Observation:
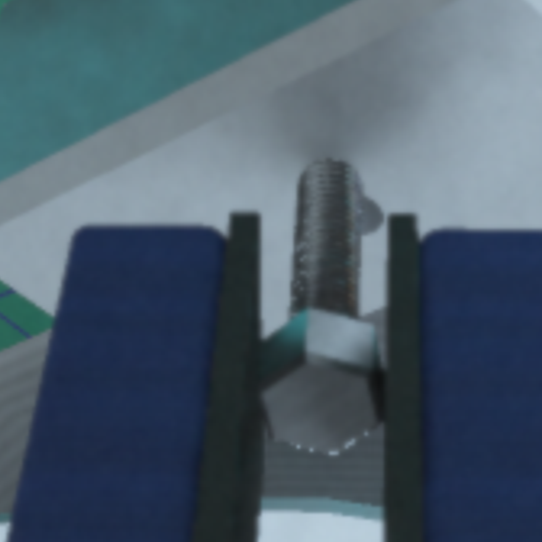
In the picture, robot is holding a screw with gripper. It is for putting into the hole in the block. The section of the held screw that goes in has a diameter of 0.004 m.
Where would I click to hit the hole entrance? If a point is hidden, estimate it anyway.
[346, 213]
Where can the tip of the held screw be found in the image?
[330, 183]
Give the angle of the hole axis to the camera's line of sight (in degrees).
55°
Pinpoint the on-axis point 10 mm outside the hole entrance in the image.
[321, 354]
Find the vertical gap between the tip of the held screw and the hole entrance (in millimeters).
2 mm
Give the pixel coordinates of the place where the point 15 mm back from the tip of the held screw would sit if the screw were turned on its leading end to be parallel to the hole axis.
[288, 407]
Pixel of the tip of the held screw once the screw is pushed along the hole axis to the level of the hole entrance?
[334, 161]
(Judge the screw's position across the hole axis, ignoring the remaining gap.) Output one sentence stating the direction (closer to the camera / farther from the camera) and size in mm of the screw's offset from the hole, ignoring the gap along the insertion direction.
The screw is 5 mm closer to the camera.
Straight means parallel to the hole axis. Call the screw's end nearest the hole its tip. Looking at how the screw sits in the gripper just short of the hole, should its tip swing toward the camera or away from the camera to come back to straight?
Its tip should swing 17° toward the camera.
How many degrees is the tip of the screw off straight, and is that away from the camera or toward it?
17°, away from the camera
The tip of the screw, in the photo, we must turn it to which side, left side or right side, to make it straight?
right
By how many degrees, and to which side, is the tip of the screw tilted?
5° to the left
